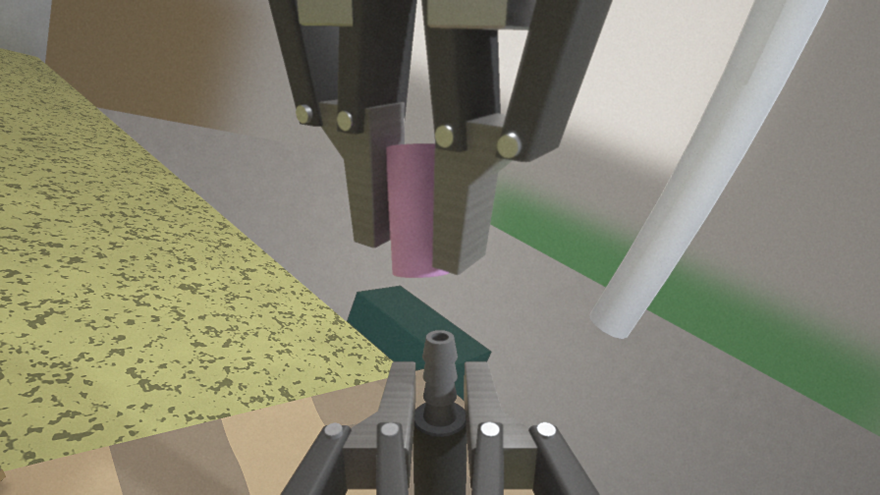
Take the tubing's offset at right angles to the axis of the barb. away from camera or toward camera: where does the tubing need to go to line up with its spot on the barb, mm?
away from camera, 8.2 mm
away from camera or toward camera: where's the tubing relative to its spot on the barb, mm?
toward camera, 8.2 mm
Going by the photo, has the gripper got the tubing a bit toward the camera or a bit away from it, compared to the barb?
A bit toward the camera, 8.2 mm.
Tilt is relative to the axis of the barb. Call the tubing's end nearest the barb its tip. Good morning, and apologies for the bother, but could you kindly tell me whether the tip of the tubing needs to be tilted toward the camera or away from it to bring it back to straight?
Away
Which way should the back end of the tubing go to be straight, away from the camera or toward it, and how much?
Toward the camera, 12.5 degrees.
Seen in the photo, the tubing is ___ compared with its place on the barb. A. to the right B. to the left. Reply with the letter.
B
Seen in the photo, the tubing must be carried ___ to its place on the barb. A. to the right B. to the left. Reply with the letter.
A
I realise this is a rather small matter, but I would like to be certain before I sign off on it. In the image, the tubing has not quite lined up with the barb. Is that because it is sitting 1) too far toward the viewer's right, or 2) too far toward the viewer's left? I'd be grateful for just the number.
2
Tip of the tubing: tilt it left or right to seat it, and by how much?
Left by 2.0°
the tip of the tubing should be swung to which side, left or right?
left
